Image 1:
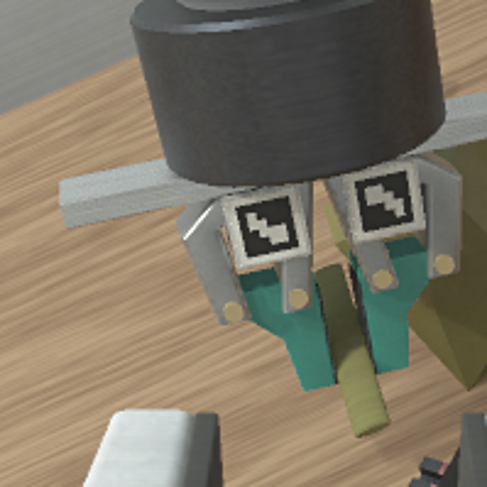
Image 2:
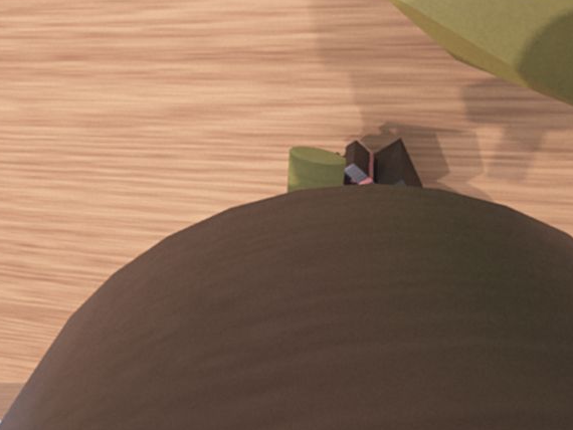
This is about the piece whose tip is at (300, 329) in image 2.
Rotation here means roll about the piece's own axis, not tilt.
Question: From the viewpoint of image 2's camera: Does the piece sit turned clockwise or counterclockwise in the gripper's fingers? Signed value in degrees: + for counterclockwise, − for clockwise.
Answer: -17.2
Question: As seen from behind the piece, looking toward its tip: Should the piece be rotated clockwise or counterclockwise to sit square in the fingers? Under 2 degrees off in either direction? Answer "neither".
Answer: counterclockwise
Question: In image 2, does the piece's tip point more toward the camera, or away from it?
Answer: away
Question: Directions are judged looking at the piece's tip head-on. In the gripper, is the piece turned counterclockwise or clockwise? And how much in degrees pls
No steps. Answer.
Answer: 17.2 degrees counterclockwise
